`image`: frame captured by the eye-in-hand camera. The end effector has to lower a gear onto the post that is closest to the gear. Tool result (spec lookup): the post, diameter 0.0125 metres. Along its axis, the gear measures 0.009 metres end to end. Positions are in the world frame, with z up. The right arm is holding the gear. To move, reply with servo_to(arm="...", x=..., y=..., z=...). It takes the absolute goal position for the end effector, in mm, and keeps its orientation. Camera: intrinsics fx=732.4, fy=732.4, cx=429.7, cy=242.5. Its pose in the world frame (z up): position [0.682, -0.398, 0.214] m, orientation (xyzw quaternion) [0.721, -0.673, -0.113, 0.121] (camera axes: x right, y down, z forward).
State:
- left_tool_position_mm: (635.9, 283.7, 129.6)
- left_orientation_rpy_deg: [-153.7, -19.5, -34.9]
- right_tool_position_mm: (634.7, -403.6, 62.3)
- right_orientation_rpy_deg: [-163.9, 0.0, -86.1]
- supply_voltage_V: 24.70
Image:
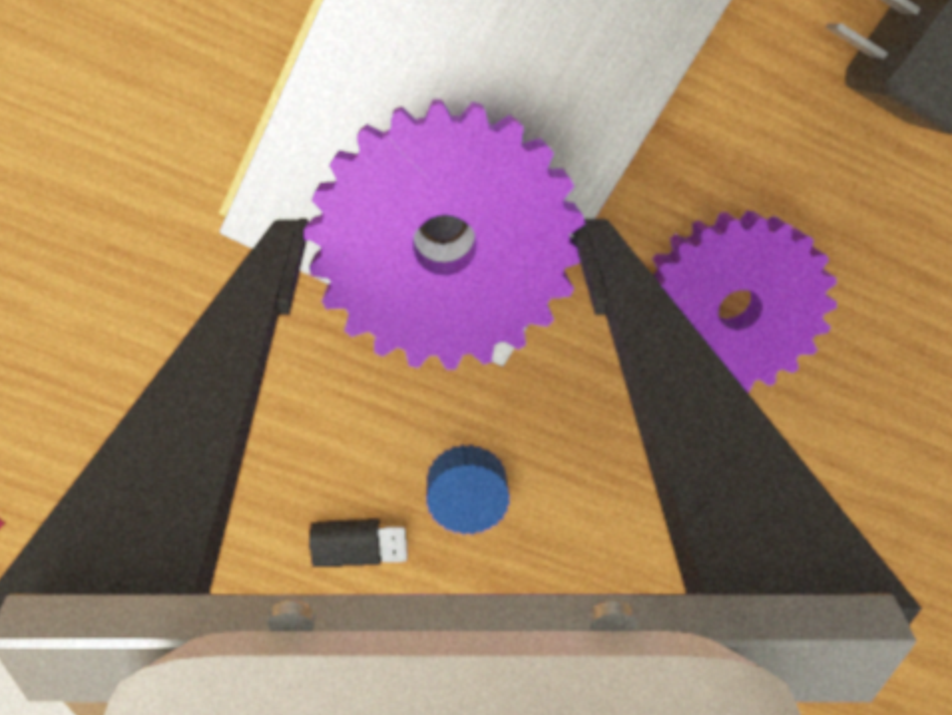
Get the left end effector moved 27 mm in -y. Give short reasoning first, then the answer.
Now at (635.9, 283.7, 129.6)
Move by (0.0, -27.0, 0.0)
x: 635.9 + 0.0 = 635.9
y: 283.7 - 27.0 = 256.7
z: 129.6 + 0.0 = 129.6
Answer: servo_to(arm="left", x=635.9, y=256.7, z=129.6)

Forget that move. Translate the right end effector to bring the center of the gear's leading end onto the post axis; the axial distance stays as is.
servo_to(arm="right", x=634.8, y=-403.5, z=62.3)
